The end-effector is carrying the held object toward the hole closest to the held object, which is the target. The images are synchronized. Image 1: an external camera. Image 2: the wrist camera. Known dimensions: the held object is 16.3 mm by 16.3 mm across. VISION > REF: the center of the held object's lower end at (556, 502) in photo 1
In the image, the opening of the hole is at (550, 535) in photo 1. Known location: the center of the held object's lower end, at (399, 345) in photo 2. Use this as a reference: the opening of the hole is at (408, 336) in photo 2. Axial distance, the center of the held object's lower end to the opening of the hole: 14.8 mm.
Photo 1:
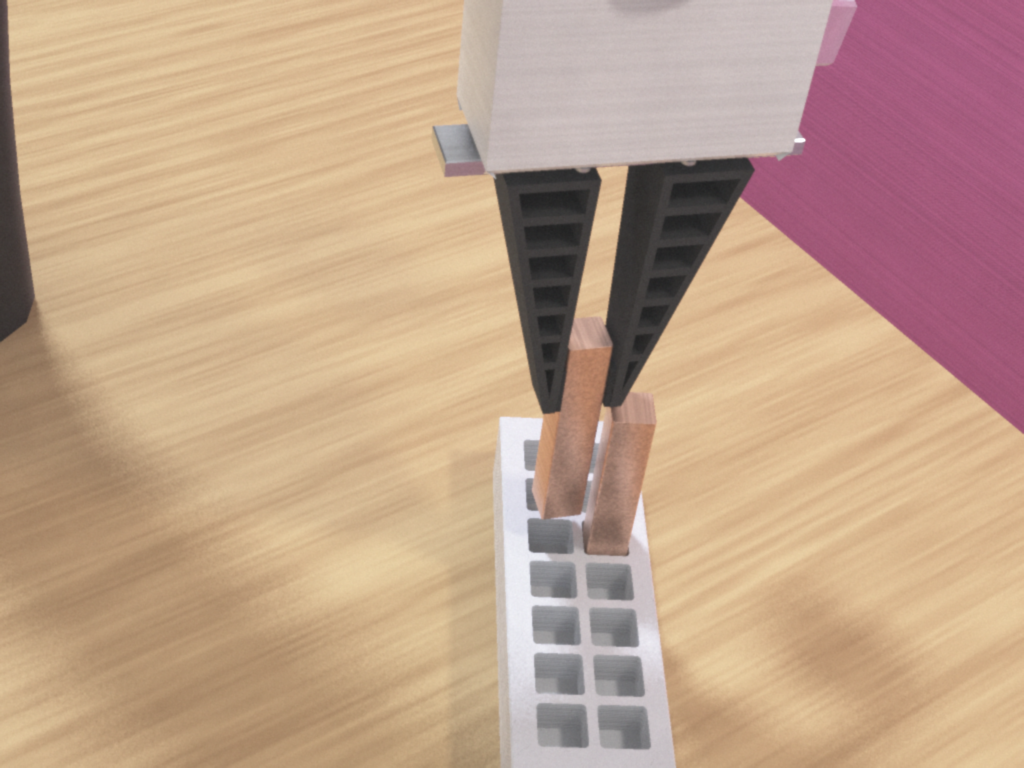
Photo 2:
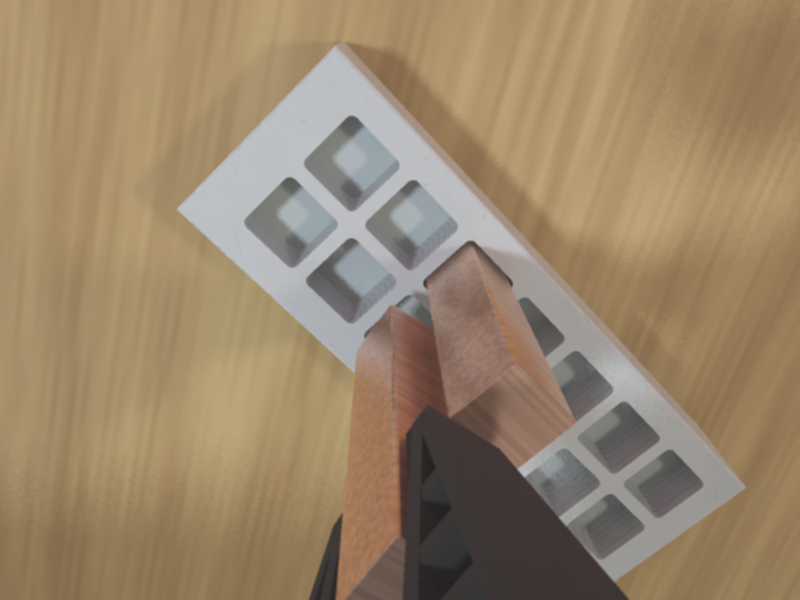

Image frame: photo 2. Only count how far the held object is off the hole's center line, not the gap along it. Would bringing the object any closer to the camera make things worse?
Yes
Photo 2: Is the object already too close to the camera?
Yes
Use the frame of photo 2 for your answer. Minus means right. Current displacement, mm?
2.4 mm
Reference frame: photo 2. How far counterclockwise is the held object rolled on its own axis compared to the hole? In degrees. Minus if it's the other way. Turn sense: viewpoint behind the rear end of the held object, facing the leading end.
12
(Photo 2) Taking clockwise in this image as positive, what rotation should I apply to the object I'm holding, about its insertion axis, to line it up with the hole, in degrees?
+12°
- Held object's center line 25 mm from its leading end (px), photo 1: (563, 458)
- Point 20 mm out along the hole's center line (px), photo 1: (556, 502)
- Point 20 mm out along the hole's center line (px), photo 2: (410, 368)
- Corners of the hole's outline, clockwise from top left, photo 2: (361, 335), (409, 292), (454, 337), (406, 378)
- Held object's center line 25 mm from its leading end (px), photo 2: (401, 390)
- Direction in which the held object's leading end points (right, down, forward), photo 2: [-0.02, -0.35, 0.94]
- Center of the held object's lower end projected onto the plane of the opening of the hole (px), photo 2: (398, 322)
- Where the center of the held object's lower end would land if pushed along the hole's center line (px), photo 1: (552, 526)
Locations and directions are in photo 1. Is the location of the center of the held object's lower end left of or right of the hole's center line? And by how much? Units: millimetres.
0.0 mm
